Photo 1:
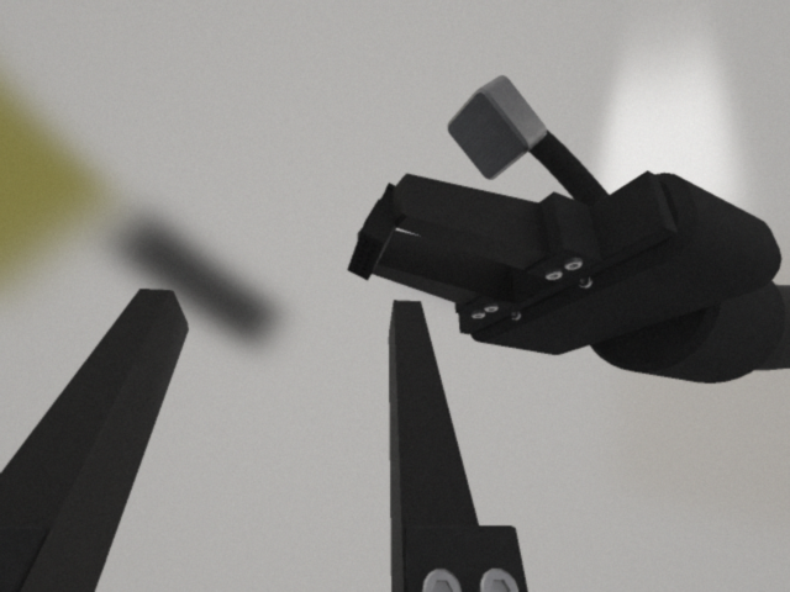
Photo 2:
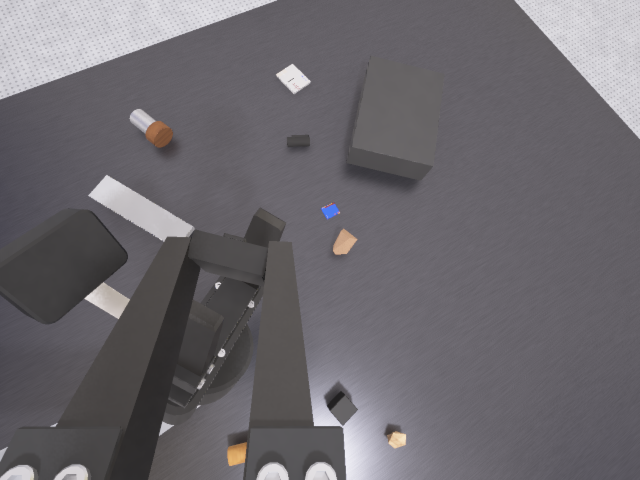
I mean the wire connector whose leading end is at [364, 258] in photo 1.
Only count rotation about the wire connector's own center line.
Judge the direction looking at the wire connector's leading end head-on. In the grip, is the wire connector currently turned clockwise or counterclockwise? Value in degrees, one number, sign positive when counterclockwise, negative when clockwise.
12
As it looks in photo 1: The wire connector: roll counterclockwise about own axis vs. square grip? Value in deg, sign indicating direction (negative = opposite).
12
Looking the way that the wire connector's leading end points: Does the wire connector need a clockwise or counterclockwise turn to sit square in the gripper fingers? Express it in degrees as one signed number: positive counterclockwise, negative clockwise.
12
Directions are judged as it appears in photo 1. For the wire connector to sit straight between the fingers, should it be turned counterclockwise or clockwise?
clockwise
